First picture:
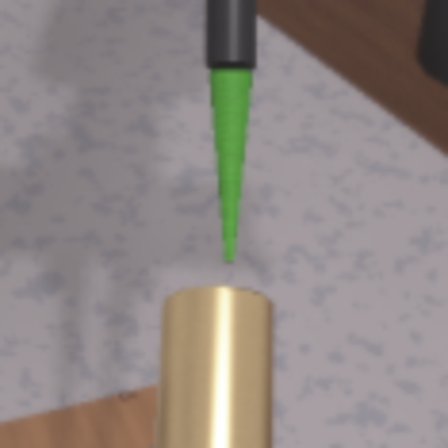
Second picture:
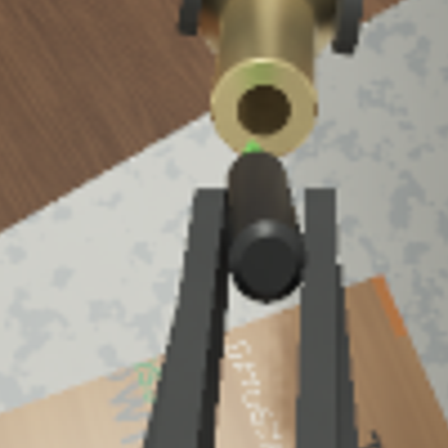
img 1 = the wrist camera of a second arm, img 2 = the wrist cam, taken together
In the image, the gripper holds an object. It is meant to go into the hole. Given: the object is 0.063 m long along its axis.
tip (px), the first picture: x=229, y=261
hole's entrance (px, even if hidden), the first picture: x=218, y=302
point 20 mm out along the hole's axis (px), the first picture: x=222, y=152
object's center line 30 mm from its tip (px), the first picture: x=231, y=26
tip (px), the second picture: x=251, y=145
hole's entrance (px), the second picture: x=263, y=110
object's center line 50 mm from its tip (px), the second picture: x=263, y=232
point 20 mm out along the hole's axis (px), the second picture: x=260, y=188
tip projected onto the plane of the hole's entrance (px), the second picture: x=252, y=123
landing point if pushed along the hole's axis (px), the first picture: x=228, y=307
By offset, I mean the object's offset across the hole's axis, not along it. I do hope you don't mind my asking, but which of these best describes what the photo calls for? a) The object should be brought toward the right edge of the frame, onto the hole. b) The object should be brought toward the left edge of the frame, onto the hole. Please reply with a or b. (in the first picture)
b
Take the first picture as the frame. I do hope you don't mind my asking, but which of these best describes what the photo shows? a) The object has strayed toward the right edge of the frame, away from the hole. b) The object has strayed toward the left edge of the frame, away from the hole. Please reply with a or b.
a
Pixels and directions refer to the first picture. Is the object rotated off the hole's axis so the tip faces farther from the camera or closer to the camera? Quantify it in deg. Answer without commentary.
farther, 18°
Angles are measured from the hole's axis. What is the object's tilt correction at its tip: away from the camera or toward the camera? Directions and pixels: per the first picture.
The tip needs 18° toward the camera.
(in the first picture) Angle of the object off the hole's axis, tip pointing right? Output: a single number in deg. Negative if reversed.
1
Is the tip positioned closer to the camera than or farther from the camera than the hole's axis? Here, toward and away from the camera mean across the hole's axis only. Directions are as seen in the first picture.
farther
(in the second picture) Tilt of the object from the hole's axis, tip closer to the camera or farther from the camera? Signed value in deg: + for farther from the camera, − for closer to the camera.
18
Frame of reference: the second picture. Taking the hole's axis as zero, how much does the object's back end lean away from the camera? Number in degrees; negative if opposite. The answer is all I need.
-18
